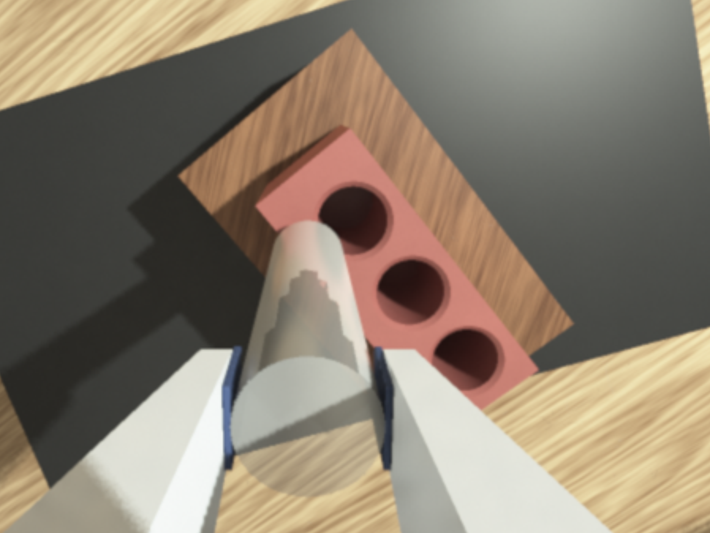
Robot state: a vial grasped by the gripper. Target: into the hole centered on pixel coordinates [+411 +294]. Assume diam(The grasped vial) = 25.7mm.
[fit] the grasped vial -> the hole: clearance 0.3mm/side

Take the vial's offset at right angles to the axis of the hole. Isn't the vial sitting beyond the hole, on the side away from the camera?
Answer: No

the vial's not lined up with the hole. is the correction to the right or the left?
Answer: to the right

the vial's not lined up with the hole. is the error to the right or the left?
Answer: to the left
